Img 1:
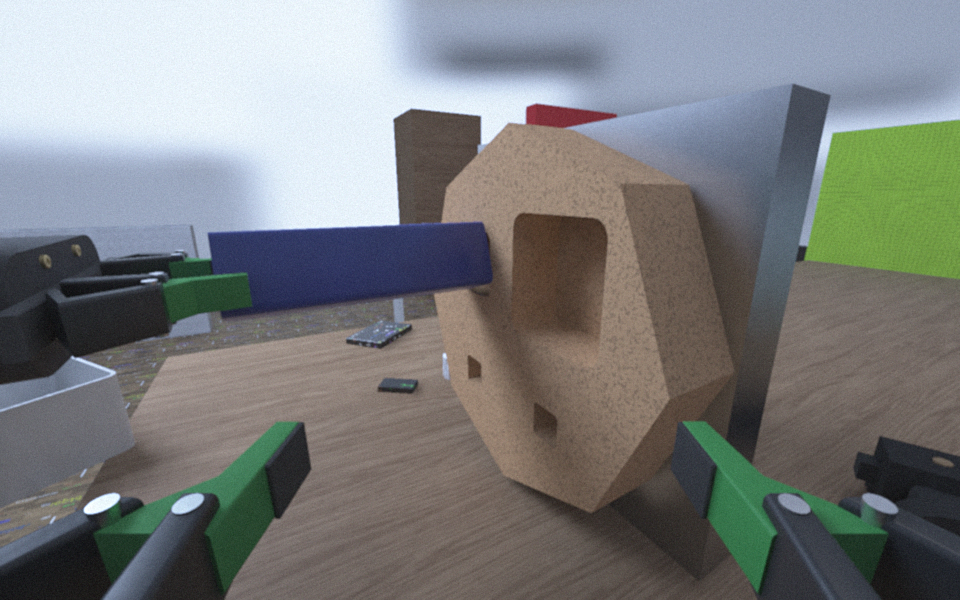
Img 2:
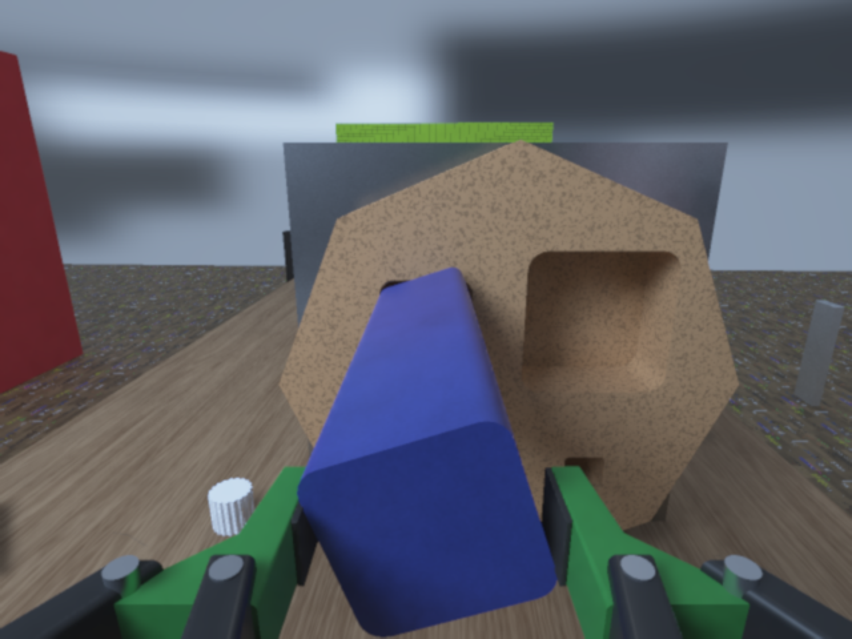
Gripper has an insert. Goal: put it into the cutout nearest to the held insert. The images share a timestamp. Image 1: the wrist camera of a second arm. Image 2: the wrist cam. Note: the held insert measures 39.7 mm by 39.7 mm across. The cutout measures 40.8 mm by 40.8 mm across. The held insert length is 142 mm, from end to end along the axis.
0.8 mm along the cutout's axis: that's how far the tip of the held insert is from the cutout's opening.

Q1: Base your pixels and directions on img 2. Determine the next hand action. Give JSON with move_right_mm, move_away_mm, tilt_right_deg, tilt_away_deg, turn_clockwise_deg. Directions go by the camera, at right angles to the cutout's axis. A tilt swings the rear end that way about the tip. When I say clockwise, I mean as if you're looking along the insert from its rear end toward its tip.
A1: {"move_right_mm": -2.4, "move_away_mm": 3.7, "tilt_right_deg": 0, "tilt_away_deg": 0, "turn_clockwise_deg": 18}

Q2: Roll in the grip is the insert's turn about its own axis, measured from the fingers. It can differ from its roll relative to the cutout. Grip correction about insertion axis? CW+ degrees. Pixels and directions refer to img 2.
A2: +18°
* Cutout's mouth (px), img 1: x=473, y=261
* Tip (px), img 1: x=474, y=257
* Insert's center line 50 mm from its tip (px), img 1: x=401, y=263
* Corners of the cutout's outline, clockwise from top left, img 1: x=459, y=228, x=489, y=233, x=489, y=297, x=460, y=285
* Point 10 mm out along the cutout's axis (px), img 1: x=460, y=263
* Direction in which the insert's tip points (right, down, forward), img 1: [0.85, -0.14, 0.51]
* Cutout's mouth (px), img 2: x=426, y=325
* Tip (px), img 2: x=431, y=318
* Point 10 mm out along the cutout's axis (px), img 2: x=426, y=331
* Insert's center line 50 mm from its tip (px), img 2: x=431, y=357
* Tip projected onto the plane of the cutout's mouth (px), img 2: x=431, y=317
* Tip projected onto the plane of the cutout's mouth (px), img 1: x=475, y=256

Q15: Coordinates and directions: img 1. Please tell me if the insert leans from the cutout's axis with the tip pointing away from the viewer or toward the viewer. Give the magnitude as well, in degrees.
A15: 0 degrees

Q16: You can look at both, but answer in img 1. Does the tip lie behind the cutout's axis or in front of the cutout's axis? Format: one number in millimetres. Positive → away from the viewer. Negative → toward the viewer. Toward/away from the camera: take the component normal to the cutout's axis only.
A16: -3.1
